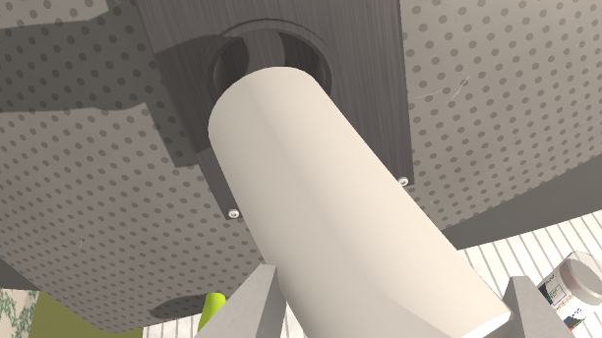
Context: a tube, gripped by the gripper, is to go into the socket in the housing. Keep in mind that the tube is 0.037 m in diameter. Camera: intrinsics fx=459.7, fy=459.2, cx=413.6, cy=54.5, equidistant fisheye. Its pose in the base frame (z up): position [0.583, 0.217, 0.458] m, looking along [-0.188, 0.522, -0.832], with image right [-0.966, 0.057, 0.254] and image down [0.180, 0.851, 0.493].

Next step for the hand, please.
Tilt the tube's rear end 20.9° to the left and 2.1° toward the viewer, pivoting on its leading end. Move the tube 1.8 mm away from the viewer. Then guide it straight in.

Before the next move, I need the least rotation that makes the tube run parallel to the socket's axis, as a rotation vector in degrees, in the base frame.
[7, 20, 0]

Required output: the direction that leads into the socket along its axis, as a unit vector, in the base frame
[0.00, 0.00, -1.00]

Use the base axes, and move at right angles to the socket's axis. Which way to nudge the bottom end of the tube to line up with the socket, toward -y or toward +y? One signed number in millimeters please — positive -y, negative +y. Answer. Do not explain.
-1.8

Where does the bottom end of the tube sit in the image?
(268, 120)

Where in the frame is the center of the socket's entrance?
(269, 85)

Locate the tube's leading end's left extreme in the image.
(208, 133)

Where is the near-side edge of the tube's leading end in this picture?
(269, 67)

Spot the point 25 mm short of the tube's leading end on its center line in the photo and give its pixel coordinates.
(303, 178)

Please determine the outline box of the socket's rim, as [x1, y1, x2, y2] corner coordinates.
[213, 34, 325, 130]

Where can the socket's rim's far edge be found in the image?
(269, 130)

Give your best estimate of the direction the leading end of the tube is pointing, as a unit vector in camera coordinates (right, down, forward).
[-0.57, -0.50, 0.65]

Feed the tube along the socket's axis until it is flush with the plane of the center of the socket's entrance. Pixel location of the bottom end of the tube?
(268, 80)
